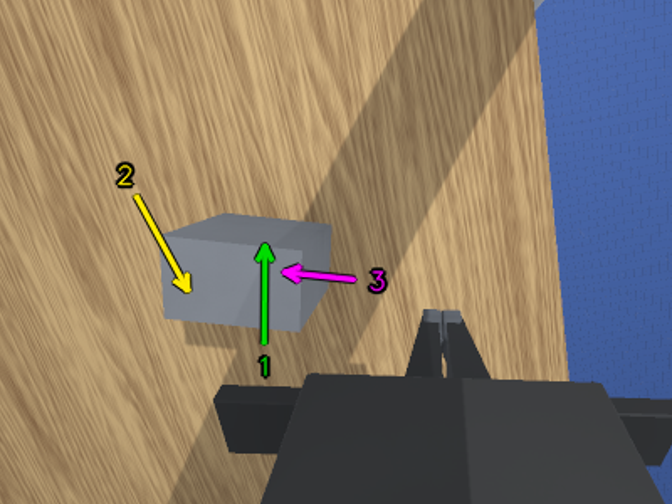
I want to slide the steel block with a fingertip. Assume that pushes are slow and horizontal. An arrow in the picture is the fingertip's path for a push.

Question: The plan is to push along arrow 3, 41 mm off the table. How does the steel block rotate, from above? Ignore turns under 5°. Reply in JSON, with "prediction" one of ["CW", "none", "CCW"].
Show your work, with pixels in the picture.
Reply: The push goes from [353, 279] to [285, 272].
In the picture, it goes mostly left.
The center of mass is at [257, 265]. Projected to the push's height, it's at [253, 269].
The push's line passes through the center of mass.
Pushing left, through the center of mass, slides it with almost no turn.
Answer: {"prediction": "none"}
